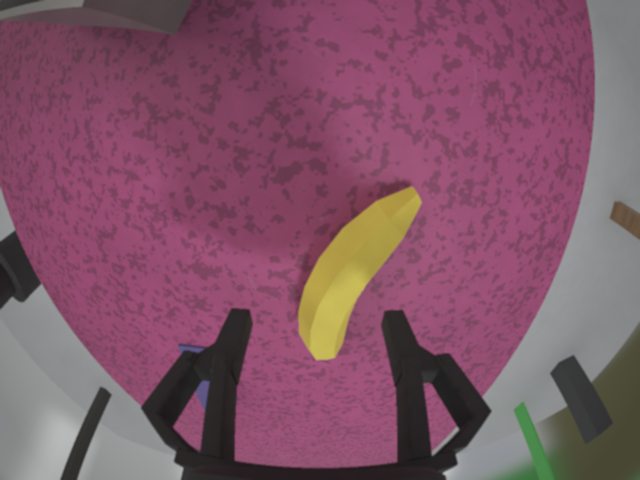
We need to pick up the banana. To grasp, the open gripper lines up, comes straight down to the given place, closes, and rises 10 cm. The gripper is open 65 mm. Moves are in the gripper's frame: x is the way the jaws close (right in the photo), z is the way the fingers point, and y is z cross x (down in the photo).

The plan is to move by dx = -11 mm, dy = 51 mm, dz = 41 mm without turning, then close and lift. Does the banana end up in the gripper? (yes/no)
yes

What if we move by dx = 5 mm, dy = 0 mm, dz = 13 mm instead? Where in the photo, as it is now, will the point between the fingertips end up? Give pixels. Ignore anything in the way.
(327, 302)

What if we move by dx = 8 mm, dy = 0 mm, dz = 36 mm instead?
(330, 275)

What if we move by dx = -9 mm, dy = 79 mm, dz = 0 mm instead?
(303, 393)

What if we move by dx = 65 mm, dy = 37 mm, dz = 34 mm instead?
(408, 317)

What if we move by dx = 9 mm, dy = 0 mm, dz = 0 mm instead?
(336, 319)
